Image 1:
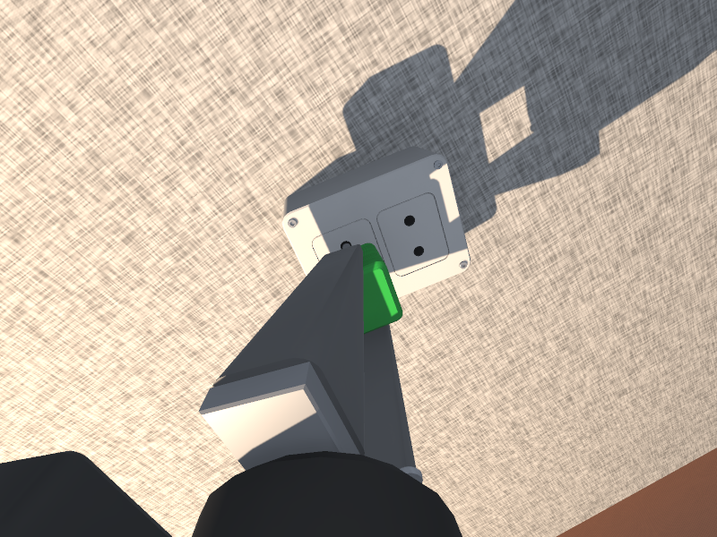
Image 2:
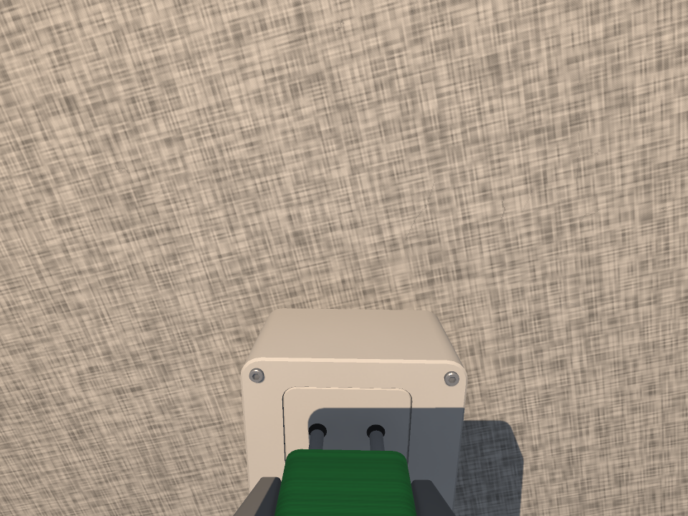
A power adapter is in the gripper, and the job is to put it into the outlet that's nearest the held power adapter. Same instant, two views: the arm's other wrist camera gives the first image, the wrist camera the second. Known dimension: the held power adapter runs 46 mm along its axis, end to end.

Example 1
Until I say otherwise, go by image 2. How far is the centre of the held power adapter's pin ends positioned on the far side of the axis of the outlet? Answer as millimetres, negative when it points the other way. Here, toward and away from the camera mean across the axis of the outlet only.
0
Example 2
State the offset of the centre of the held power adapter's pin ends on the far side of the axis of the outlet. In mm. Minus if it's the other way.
0
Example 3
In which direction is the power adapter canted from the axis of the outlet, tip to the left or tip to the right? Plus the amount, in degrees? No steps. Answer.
0 deg
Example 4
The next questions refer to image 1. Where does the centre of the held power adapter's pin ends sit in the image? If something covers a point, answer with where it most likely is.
(352, 261)
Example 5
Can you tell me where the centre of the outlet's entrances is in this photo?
(352, 261)
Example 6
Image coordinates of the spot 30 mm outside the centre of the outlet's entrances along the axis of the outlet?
(361, 285)
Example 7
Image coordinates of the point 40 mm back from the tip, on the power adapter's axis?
(366, 297)
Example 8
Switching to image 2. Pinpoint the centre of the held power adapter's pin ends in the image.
(346, 434)
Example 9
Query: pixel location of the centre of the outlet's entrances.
(346, 431)
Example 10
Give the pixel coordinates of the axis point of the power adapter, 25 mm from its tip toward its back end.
(345, 503)
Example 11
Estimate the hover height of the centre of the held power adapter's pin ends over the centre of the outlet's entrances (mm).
1 mm
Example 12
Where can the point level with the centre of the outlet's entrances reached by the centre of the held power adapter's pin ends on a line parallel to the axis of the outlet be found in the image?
(346, 432)
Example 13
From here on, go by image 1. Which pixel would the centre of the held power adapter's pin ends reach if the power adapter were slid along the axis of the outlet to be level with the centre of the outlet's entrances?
(352, 261)
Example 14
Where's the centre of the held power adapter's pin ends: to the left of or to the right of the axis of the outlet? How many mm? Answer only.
0 mm
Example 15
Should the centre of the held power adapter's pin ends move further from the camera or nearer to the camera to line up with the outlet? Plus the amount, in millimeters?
0 mm
